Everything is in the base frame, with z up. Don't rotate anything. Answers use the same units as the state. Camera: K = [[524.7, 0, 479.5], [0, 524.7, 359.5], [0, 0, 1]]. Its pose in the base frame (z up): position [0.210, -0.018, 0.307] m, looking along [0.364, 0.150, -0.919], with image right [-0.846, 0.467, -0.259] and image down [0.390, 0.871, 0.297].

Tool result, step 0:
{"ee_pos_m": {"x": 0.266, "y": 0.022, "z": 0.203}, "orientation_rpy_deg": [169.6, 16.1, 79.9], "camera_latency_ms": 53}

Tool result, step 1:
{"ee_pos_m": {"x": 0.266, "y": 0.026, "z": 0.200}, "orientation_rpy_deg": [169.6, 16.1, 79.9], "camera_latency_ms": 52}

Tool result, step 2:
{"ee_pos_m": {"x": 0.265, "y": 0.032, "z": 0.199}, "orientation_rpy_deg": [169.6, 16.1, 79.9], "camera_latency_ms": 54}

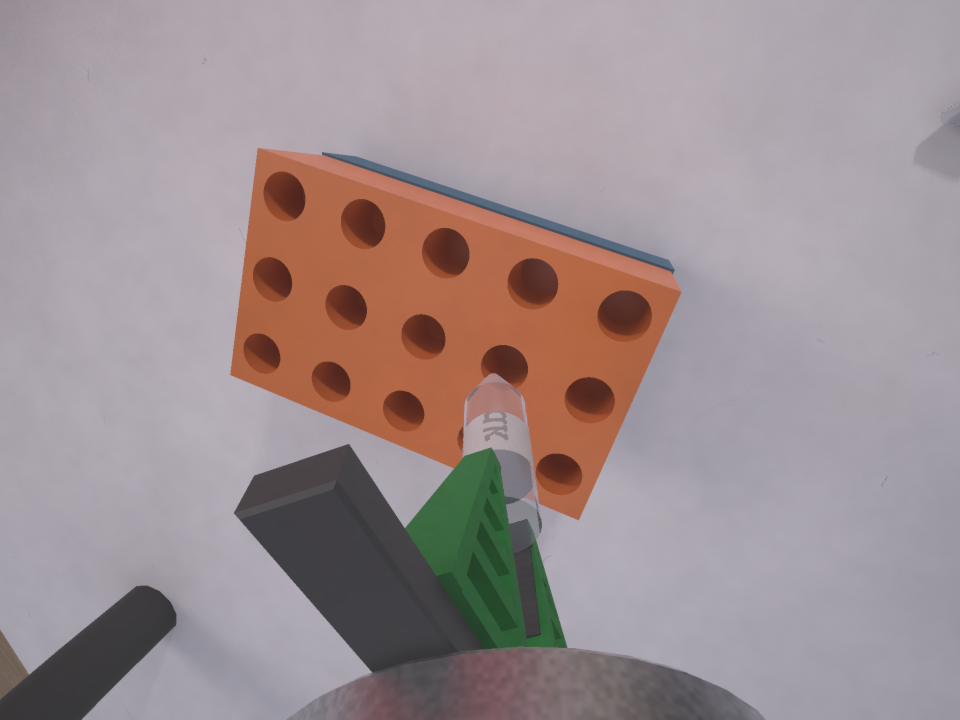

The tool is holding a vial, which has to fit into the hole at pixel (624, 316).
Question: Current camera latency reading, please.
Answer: 54 ms
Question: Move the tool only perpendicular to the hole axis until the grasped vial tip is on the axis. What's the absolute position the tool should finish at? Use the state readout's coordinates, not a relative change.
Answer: {"x": 0.222, "y": 0.038, "z": 0.199}
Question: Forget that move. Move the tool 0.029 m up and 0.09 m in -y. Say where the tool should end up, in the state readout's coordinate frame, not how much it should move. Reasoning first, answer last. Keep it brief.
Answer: Now at {"x": 0.265, "y": 0.032, "z": 0.199}
Move by {"x": 0.000, "y": -0.090, "z": 0.029}
x: 0.265 + 0.000 = 0.265
y: 0.032 - 0.090 = -0.058
z: 0.199 + 0.029 = 0.228
So: {"x": 0.265, "y": -0.058, "z": 0.228}
